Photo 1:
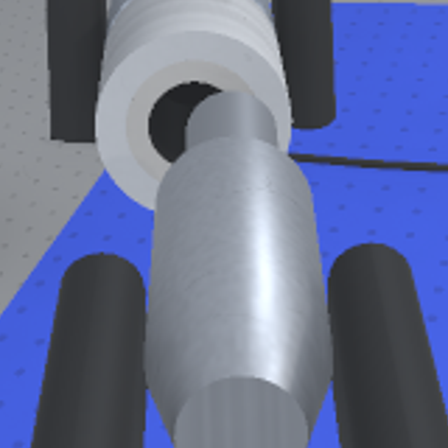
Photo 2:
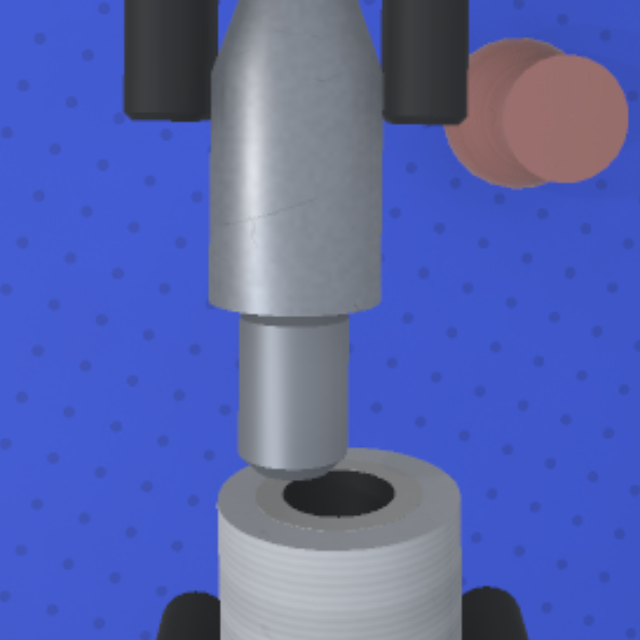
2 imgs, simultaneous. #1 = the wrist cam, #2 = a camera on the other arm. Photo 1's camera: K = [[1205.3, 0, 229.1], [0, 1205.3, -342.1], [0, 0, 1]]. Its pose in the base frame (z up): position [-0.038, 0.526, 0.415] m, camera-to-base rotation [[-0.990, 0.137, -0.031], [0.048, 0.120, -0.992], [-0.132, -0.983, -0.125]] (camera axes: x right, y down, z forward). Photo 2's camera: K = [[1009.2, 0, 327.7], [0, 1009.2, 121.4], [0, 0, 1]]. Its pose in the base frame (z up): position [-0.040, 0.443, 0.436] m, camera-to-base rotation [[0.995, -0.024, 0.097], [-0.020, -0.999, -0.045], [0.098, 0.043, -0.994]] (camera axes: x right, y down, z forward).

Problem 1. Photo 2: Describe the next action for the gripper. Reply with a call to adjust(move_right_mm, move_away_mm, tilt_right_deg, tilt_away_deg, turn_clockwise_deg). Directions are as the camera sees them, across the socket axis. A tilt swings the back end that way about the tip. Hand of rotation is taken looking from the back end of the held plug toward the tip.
adjust(3.8, 1.1, -2, -3, 0)
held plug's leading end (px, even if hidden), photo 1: (231, 125)
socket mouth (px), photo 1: (193, 125)
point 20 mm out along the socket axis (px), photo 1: (197, 238)
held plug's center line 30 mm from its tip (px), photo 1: (238, 335)
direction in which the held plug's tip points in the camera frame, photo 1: [-0.02, -0.16, 0.99]
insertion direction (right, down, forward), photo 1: [-0.05, -0.11, 0.99]
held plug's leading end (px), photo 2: (292, 466)
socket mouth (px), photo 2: (338, 492)
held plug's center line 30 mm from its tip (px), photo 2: (297, 107)
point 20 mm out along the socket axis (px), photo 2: (334, 259)
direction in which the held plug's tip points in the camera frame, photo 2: [-0.01, 1.00, 0.01]
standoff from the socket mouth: 3 mm
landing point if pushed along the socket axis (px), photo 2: (293, 499)
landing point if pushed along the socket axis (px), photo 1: (230, 112)
